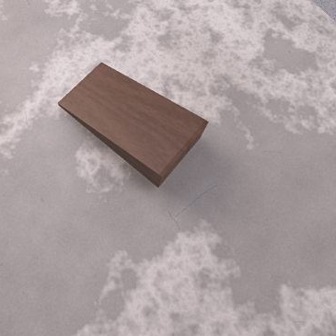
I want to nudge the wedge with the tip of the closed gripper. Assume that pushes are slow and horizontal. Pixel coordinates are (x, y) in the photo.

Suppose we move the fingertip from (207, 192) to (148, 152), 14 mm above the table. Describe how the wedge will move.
It slides, and turns clockwise by about 10° (seen from above).

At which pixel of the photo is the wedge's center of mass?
(141, 126)

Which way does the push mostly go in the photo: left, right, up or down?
left
